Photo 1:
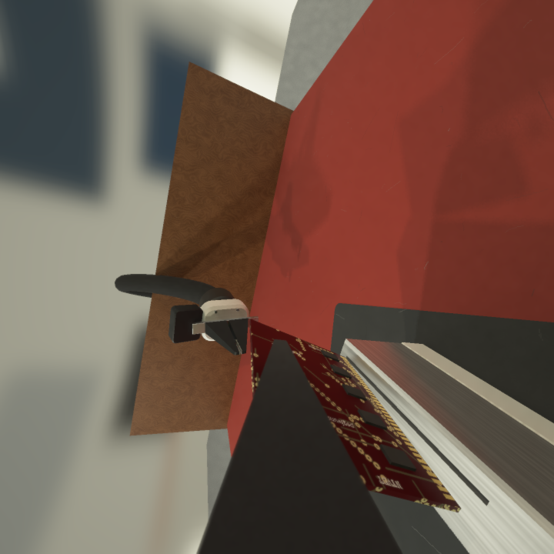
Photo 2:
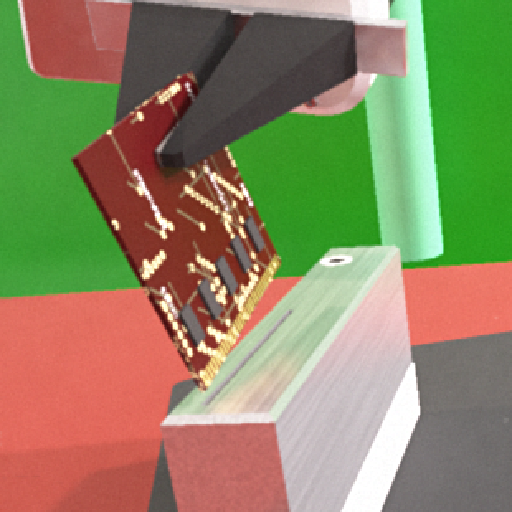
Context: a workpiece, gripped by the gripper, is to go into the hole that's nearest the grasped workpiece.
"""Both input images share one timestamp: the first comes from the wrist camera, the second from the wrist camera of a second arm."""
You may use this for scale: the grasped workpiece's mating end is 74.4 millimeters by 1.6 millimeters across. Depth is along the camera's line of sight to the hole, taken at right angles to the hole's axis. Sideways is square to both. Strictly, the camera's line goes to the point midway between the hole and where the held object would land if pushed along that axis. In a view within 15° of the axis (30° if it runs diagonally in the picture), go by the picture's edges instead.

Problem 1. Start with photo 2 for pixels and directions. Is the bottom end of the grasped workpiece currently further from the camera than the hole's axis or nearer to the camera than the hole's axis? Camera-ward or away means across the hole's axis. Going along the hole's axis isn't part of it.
Further
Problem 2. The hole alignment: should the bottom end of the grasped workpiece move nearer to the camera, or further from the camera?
Nearer
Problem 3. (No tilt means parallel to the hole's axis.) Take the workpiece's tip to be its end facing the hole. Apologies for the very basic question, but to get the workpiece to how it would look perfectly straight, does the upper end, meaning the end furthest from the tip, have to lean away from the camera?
Yes
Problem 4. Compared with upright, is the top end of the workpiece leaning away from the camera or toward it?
toward
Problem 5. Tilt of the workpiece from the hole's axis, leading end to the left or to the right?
Right
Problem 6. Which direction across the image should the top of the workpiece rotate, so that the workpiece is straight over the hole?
Right
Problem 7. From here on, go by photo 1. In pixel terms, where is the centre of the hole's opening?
x=393, y=405
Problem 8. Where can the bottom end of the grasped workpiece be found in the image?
x=381, y=406
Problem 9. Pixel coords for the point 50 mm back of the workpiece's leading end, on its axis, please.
x=281, y=370
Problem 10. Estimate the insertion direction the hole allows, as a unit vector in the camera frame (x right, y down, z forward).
[0.92, 0.16, 0.34]
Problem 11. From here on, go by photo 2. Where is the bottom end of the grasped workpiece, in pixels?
x=246, y=320
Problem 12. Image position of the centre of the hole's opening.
x=253, y=351
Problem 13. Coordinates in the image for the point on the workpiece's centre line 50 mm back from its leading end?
x=163, y=156
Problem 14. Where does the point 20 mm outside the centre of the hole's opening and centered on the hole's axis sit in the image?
x=242, y=283
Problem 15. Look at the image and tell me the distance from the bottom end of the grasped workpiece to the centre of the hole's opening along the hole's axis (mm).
8.9 mm
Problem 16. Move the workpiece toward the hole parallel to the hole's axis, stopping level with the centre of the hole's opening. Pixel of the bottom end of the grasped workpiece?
x=251, y=349
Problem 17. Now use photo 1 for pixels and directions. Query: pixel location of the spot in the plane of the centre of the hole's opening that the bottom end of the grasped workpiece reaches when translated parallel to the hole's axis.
x=395, y=405
